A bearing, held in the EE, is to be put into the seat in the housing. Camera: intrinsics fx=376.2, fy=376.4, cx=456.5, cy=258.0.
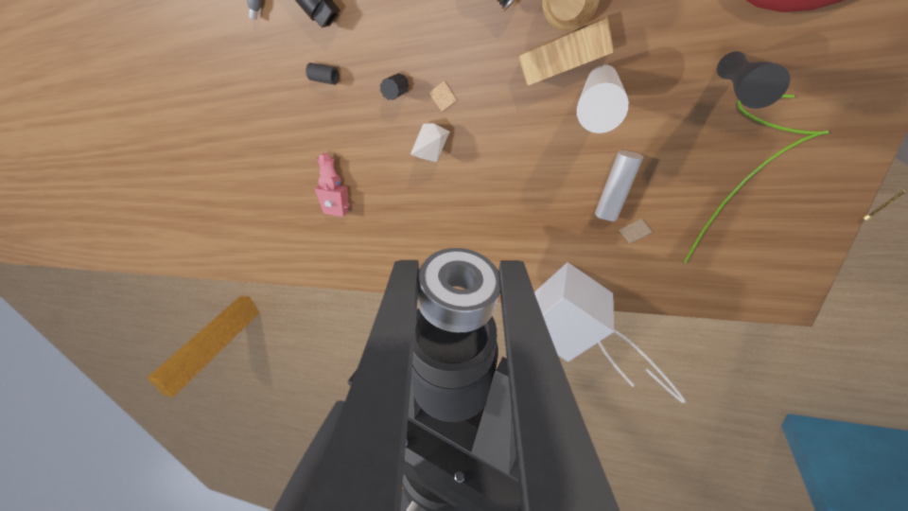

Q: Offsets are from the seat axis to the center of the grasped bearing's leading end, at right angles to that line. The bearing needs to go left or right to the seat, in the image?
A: Left
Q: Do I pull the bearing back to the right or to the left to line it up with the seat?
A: left
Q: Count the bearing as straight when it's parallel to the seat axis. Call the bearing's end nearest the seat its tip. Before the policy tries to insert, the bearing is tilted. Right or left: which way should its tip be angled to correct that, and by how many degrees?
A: Right, 7 degrees
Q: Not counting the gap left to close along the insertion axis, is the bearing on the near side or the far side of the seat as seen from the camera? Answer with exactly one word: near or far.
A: far
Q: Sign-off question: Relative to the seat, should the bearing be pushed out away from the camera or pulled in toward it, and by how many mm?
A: In toward the camera, 2.6 mm
